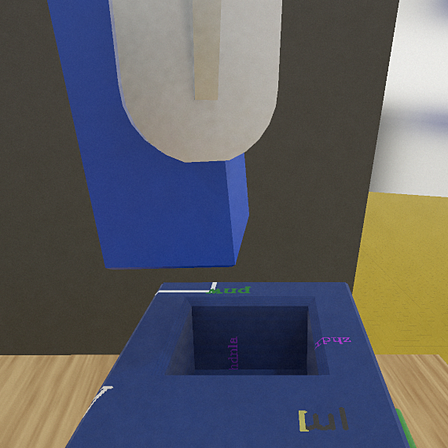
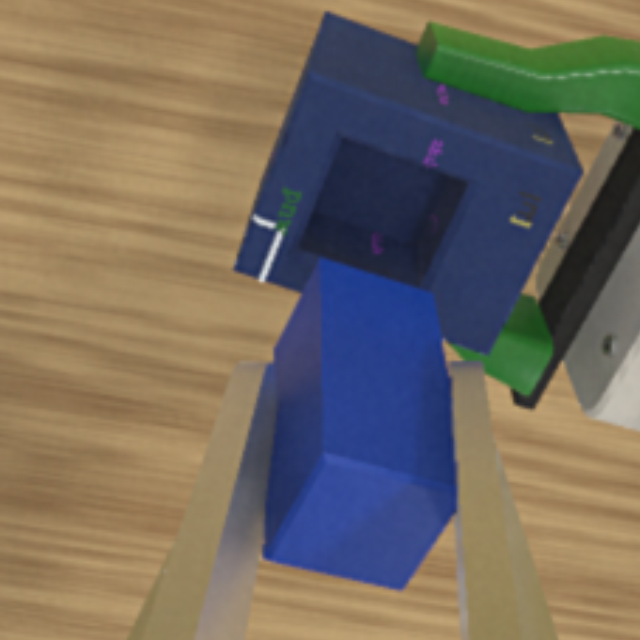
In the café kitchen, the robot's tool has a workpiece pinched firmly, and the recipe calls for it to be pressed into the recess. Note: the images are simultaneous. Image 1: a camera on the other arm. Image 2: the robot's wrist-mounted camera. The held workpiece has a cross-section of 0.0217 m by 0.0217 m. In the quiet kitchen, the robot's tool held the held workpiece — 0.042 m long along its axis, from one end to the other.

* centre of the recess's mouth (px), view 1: [245, 329]
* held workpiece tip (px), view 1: [185, 242]
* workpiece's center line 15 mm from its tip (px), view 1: [175, 164]
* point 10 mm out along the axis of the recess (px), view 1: [244, 282]
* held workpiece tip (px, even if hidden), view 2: [352, 318]
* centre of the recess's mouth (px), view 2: [381, 220]
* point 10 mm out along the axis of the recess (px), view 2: [380, 247]
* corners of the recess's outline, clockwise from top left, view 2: [341, 141], [469, 186], [418, 294], [296, 252]
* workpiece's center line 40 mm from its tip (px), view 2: [364, 515]
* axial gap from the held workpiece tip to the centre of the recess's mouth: 18 mm
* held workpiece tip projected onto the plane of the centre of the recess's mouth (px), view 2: [356, 263]
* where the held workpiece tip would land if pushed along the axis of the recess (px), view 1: [190, 327]

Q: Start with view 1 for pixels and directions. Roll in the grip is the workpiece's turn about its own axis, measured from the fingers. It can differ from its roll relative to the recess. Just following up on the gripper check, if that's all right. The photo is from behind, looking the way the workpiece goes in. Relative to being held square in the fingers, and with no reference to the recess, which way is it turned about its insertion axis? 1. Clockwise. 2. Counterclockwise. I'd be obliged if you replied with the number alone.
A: 1

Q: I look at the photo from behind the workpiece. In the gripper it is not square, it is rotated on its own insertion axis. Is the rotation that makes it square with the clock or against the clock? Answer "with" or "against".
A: against

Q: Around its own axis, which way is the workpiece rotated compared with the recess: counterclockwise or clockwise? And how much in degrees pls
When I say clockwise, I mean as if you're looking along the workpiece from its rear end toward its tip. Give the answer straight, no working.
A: clockwise, 3 deg

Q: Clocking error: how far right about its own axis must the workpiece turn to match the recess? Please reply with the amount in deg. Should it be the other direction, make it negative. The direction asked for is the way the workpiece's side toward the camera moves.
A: 3

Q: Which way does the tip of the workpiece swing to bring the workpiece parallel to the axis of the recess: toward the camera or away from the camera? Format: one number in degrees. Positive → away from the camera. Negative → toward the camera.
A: -6

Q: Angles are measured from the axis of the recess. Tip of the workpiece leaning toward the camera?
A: No

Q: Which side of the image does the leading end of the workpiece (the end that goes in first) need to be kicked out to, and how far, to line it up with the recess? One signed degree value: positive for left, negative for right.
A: 4°

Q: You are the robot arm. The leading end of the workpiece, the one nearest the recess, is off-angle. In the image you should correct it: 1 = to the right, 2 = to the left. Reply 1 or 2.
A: 2

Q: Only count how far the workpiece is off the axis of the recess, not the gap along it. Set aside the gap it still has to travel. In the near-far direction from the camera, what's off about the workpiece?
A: It's too far from the camera.

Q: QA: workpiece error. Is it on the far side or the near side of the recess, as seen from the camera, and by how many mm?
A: Far side, 3 mm
